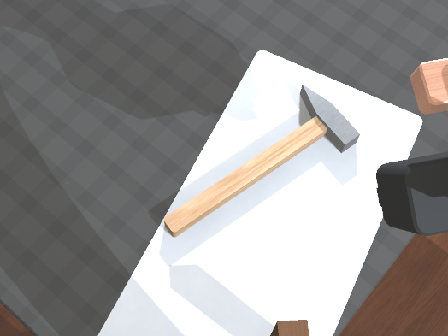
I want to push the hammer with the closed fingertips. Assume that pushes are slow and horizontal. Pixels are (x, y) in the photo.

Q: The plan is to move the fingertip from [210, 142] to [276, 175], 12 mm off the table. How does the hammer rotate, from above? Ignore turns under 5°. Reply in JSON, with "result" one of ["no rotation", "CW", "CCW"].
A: {"result": "CCW"}
